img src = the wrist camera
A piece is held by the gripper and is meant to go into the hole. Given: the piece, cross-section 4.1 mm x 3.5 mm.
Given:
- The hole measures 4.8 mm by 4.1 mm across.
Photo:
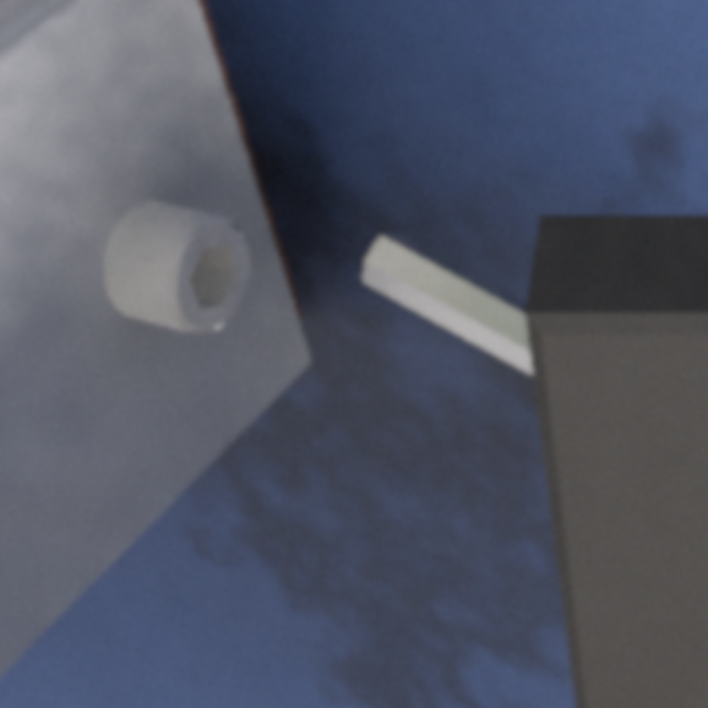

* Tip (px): (375, 255)
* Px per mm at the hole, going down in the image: 14.8
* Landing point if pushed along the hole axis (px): (269, 229)

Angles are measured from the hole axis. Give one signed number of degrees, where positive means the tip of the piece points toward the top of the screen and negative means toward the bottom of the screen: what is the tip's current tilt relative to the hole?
14.4

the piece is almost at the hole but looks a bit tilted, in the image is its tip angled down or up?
its tip is angled up.

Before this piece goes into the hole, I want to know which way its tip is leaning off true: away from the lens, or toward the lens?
Toward the lens

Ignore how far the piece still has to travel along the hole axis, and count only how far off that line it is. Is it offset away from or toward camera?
Away

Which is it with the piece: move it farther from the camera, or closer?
Move it closer to the camera, 4.6 mm.
